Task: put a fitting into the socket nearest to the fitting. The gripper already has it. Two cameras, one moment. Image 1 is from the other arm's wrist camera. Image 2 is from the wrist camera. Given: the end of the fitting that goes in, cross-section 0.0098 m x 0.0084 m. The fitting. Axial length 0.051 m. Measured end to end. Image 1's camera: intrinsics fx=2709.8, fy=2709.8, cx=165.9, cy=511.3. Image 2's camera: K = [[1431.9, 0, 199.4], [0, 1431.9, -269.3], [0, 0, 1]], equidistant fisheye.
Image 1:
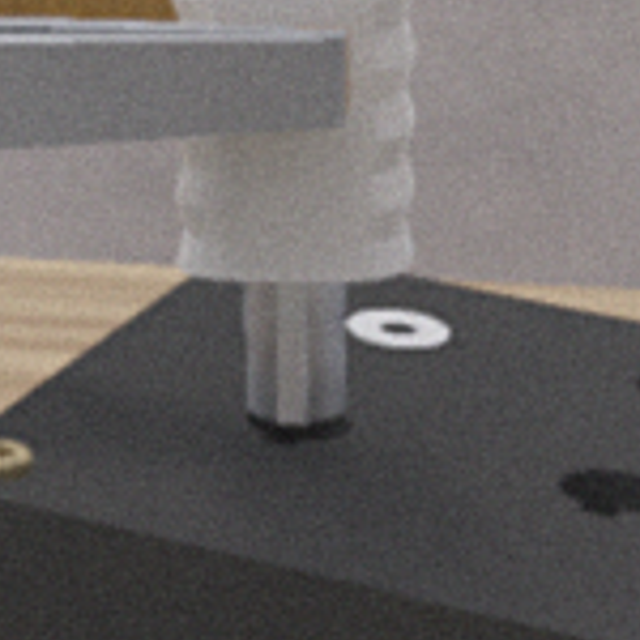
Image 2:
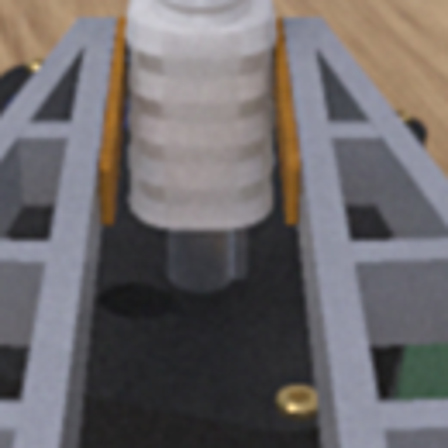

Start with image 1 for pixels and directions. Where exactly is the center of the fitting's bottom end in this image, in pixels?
x=296, y=407

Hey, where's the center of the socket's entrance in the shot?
x=299, y=420

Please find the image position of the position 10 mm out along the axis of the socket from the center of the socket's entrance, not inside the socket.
x=310, y=314

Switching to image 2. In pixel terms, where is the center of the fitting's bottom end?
x=201, y=274

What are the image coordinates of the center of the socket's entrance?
x=136, y=299

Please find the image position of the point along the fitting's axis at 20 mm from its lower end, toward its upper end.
x=201, y=138

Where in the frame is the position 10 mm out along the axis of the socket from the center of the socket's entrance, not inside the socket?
x=139, y=231

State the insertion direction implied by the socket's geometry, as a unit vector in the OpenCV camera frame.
[-0.06, 0.99, 0.13]

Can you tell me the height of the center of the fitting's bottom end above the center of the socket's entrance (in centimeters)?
0.43

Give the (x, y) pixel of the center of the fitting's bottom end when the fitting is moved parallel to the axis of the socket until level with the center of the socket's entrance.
x=199, y=302

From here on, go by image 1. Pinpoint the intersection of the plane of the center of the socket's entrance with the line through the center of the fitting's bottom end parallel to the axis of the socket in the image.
x=292, y=454

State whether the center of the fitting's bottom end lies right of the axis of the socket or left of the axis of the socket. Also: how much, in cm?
0.04 cm left

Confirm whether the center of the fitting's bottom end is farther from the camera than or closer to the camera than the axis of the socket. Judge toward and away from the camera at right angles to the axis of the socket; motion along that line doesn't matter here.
closer

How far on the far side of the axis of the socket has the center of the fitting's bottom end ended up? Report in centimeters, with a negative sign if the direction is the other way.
-0.80

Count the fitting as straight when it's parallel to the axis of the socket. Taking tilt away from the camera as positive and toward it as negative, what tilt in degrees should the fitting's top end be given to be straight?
-4°

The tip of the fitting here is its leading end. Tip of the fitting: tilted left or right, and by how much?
Right by 6°

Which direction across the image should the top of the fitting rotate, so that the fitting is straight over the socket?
Right

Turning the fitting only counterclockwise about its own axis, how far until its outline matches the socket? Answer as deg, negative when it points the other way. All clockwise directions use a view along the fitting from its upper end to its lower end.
-15

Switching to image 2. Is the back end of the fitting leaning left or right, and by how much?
Left, 3°
